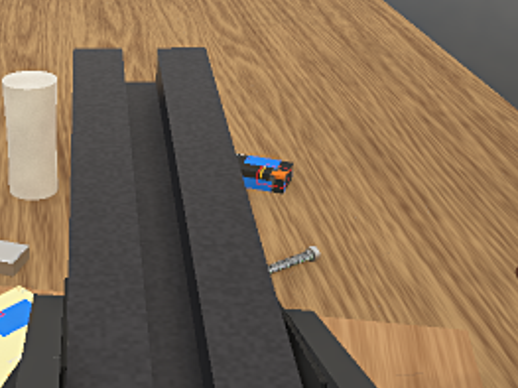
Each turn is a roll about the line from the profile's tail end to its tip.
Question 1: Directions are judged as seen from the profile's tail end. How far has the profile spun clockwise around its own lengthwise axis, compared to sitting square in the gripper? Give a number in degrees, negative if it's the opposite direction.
-4

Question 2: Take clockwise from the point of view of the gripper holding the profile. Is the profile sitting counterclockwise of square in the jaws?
yes

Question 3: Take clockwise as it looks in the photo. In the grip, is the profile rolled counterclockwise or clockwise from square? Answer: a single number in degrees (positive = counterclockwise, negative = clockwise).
4
